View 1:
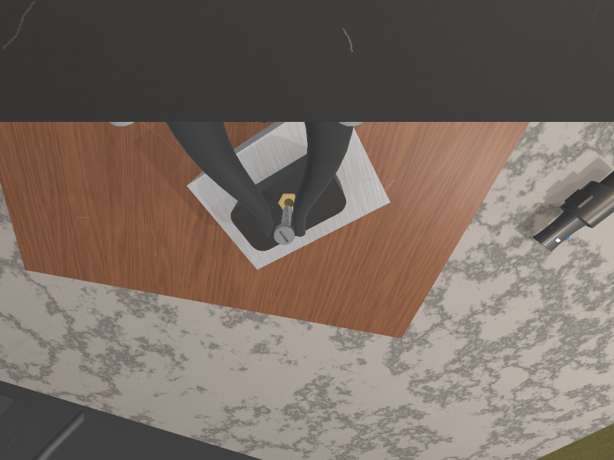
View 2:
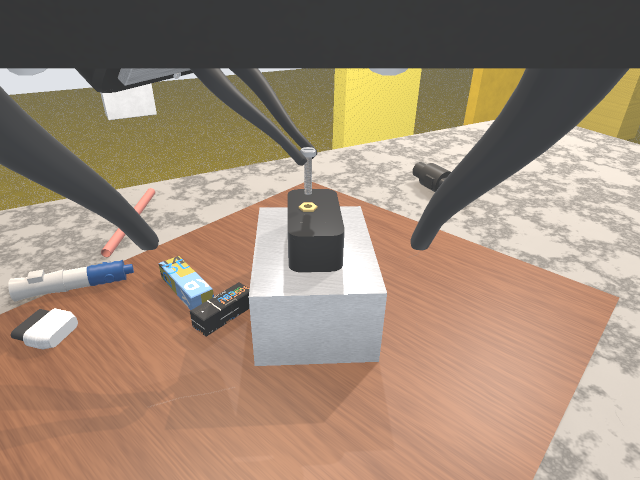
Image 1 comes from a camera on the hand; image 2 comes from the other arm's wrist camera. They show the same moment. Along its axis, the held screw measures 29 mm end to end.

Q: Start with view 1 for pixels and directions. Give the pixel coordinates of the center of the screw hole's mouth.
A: (288,203)
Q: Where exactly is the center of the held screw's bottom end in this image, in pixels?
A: (287,209)
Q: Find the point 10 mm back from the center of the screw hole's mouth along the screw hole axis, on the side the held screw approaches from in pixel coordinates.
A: (287,210)
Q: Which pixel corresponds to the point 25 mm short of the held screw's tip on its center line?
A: (284,232)
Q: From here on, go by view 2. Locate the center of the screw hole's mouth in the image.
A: (308,206)
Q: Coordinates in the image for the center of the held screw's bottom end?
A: (308,193)
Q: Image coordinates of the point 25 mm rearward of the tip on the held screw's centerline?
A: (308,155)
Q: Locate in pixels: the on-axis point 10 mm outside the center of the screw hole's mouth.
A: (308,192)
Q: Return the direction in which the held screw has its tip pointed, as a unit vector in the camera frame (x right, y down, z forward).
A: [-0.01, 0.85, 0.52]
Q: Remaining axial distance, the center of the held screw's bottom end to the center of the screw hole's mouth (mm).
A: 9.1 mm
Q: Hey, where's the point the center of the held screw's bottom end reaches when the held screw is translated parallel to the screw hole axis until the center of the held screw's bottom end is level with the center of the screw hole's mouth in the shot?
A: (308,206)
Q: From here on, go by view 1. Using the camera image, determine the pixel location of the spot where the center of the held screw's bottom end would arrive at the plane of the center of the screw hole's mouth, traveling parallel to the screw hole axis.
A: (288,203)
